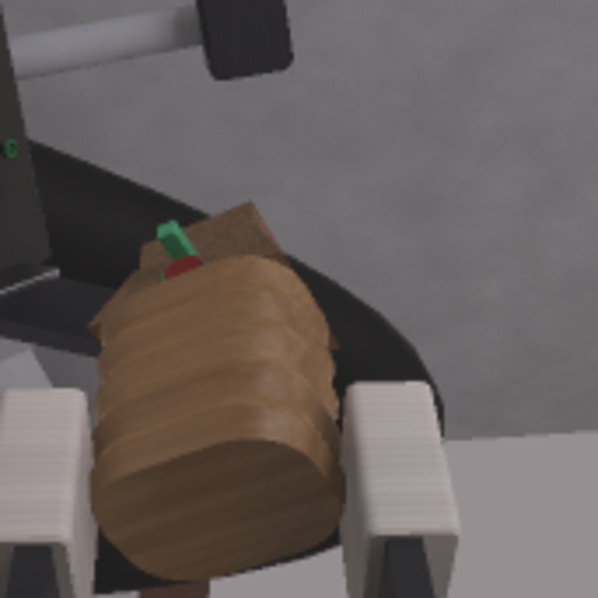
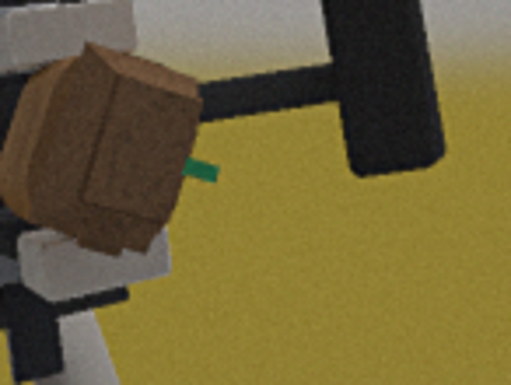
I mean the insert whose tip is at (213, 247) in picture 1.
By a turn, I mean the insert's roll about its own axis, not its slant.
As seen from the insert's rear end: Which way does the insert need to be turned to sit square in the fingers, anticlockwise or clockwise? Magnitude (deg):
26 deg clockwise

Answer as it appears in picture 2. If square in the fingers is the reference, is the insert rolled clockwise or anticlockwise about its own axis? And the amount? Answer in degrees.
26 deg clockwise
